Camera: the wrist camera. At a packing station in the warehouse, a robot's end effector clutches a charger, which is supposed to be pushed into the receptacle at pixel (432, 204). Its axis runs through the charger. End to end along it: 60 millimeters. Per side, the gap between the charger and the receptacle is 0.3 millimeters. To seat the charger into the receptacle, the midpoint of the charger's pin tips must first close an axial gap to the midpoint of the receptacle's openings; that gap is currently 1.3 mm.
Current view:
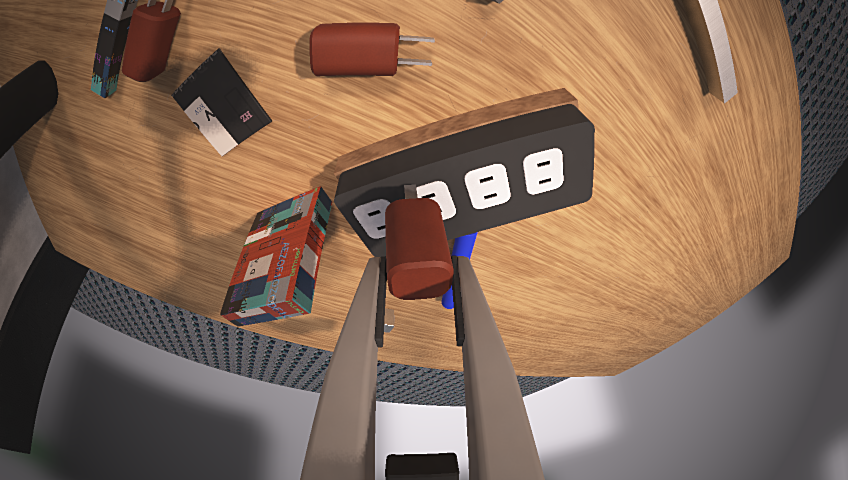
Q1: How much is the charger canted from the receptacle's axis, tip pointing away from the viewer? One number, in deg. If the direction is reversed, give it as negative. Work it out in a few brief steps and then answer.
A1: If it were straight, the charger would be seen about 40° from end-on
It's seen about 39° from end-on
Its rear end leans 40 - 39 = 1° toward the viewer, so its tip points away from the viewer
=> 1
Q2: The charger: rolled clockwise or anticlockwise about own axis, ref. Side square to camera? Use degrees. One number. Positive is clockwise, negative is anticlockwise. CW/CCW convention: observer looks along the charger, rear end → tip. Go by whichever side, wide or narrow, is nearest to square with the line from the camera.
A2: 4
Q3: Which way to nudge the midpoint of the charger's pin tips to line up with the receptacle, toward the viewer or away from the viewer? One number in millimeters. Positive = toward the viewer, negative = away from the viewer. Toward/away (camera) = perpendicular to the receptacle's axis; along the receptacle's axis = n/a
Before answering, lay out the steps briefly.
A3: Tip at [410, 194], receptacle at [432, 204]
Gap along the axis ≈ 1.3 mm
Pushed straight in, it lands at [410, 193]
Its miss has a component of 12.9 px toward the viewer
Scale that way ≈ 1.35 px/mm
Offset = 12.9 / 1.35 = 9.6 mm
=> -9.6
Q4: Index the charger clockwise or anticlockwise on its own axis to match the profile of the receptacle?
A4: anticlockwise
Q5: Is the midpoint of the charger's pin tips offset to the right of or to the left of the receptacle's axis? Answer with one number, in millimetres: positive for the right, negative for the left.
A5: -11.7
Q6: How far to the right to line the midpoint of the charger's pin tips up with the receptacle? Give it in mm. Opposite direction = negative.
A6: 11.7
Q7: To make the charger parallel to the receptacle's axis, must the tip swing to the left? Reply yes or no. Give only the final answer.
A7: no
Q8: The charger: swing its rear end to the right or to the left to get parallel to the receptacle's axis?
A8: left
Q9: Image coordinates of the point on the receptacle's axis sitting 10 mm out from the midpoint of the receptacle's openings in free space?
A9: [433, 216]
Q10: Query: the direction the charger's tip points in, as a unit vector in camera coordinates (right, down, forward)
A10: [-0.11, -0.73, 0.68]
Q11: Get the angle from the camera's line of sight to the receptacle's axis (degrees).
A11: 42 deg
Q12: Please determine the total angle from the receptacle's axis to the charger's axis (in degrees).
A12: 3 deg
